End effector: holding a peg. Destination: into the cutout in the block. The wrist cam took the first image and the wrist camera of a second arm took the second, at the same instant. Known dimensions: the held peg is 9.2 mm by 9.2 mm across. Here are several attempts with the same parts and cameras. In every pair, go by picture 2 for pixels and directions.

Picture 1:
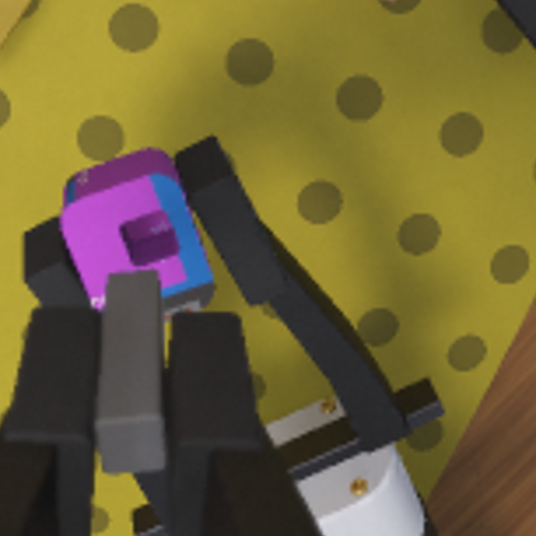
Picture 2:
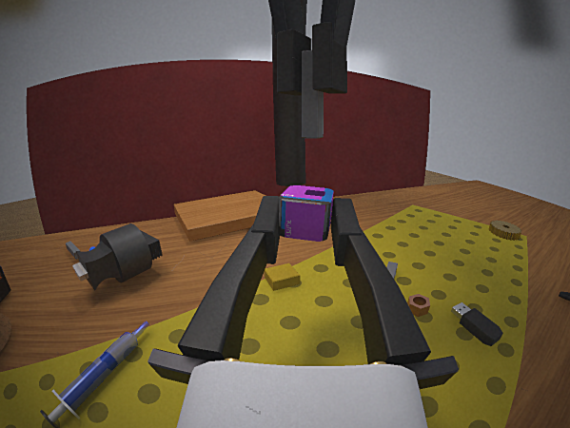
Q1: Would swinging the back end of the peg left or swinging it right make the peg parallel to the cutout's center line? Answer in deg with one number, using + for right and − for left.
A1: 4

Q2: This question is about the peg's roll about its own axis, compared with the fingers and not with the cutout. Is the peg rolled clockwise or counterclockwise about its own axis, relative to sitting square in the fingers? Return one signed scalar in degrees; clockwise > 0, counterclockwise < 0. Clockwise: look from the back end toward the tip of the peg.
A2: -9

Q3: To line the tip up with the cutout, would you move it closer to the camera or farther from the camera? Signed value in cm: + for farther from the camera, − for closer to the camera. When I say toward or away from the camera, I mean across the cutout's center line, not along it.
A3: -0.30

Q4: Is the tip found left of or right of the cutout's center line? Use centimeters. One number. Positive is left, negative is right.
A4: 0.33

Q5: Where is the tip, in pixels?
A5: (312, 137)

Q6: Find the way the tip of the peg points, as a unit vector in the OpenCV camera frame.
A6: [0.00, 0.95, 0.31]

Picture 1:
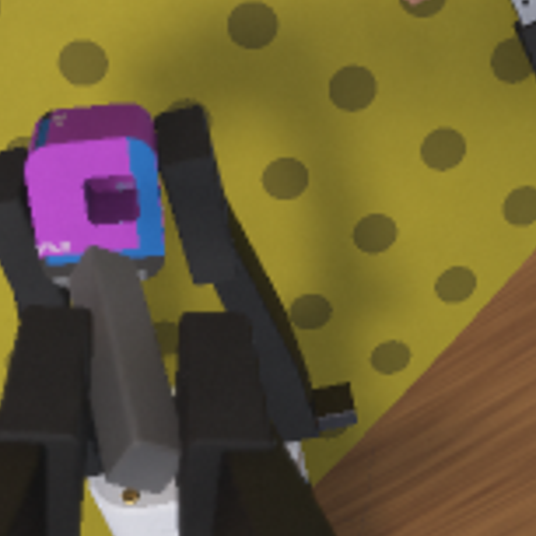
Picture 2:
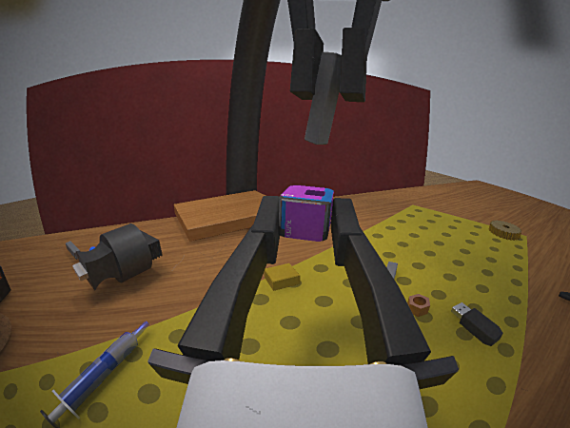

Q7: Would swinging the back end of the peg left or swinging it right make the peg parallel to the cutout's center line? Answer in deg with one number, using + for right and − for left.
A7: -8

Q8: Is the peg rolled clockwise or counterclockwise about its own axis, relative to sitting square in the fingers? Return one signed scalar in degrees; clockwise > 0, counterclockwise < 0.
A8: 27

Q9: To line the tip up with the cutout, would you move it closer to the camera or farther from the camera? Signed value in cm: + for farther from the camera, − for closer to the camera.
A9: -0.03

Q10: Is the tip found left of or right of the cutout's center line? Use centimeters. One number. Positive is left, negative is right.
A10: 0.14

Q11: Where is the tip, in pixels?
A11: (315, 142)

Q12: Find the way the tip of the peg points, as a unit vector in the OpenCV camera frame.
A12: [-0.19, 0.87, 0.45]

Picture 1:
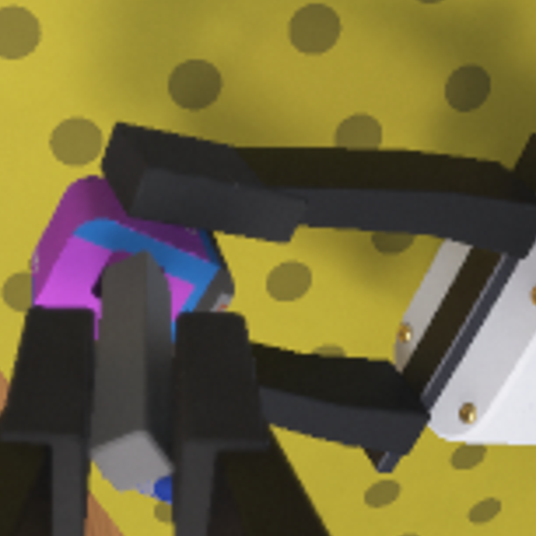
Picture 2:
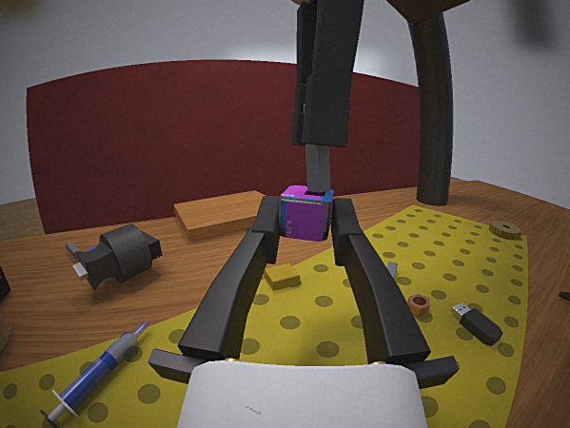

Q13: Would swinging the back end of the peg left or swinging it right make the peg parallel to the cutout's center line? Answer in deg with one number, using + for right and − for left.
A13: 7

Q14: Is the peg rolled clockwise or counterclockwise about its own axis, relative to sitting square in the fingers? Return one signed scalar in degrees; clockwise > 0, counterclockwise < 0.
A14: -31

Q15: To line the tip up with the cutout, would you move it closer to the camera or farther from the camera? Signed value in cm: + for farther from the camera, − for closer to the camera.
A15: 0.07

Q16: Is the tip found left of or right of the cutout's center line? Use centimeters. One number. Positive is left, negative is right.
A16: -0.20

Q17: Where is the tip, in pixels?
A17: (319, 191)

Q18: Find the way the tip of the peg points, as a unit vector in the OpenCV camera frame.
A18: [0.05, 0.98, 0.21]

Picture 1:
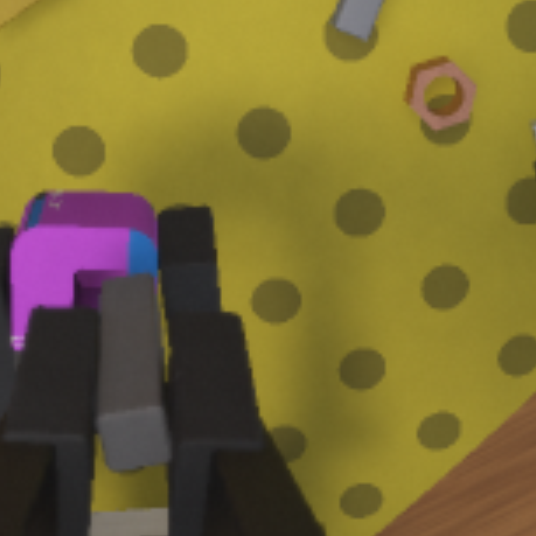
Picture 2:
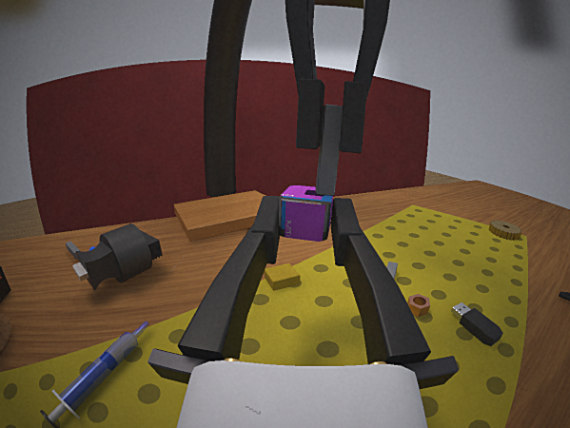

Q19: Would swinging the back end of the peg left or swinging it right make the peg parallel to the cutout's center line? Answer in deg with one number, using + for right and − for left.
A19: -1

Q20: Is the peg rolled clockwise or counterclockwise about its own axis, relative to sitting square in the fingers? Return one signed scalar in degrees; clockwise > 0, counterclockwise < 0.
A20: -13

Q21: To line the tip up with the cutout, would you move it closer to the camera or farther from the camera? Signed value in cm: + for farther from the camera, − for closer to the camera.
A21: 0.04

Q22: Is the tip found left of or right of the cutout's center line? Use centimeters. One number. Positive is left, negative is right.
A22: -0.49

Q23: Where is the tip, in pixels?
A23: (324, 193)

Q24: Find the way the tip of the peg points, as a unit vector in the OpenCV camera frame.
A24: [-0.08, 0.95, 0.30]

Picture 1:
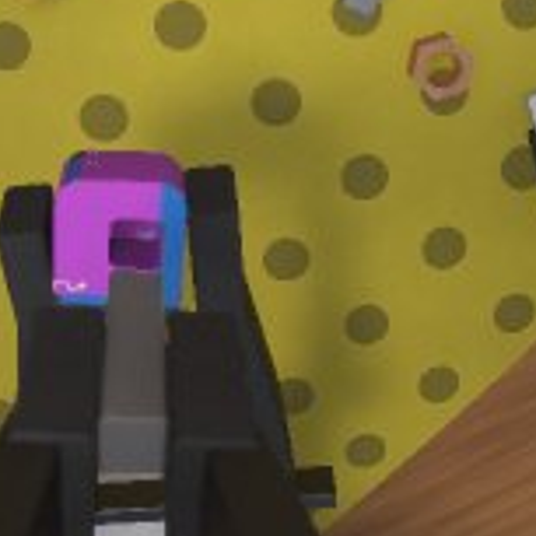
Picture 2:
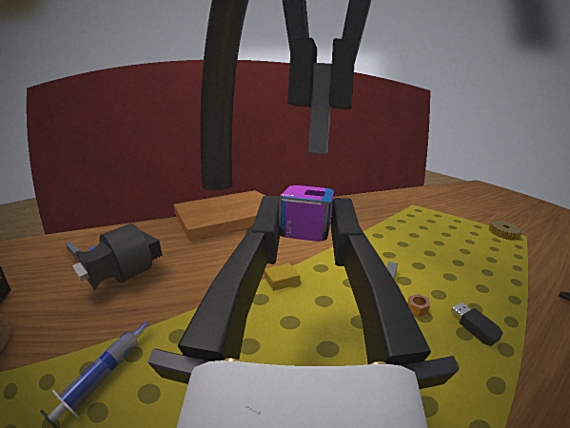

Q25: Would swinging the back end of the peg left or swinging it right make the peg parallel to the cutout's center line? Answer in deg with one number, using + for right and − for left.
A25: 0

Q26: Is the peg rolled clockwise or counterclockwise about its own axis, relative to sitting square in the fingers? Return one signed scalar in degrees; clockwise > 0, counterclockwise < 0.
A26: 0

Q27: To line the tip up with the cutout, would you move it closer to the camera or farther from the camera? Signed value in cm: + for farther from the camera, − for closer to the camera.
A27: 0.00

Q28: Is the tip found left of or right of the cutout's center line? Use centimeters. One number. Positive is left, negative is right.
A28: 0.00

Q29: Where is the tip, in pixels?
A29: (318, 152)

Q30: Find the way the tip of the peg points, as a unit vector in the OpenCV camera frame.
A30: [-0.06, 0.95, 0.31]

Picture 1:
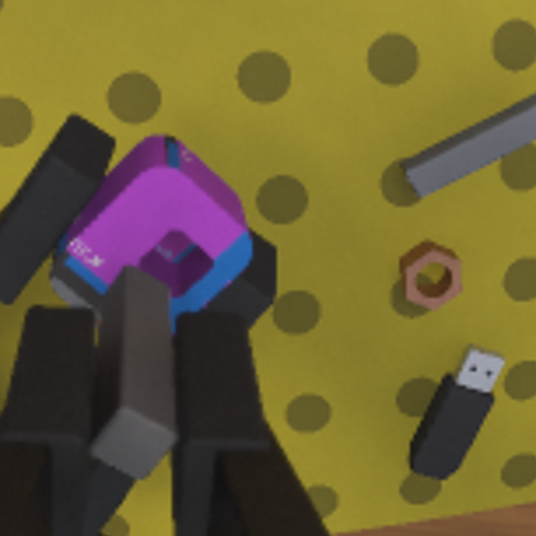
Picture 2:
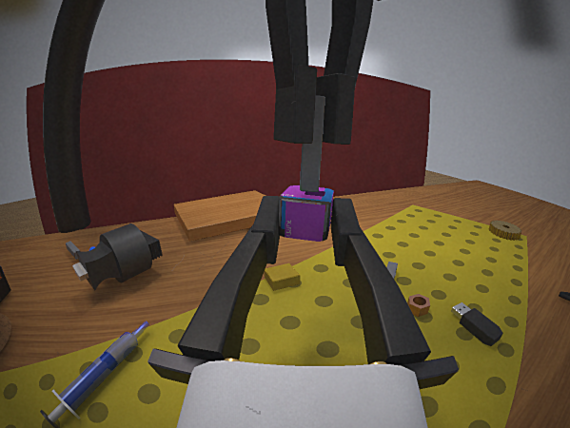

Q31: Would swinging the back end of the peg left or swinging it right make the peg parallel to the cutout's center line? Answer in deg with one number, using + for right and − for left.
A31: 0

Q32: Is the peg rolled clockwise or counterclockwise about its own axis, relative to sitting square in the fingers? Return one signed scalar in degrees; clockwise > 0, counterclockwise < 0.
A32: 31

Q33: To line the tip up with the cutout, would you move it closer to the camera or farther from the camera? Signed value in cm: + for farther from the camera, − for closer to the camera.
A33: 0.76

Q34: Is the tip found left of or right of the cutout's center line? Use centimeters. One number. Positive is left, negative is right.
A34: 0.33

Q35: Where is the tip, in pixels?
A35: (308, 189)

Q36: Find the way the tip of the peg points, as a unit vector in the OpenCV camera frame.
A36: [-0.06, 0.95, 0.31]
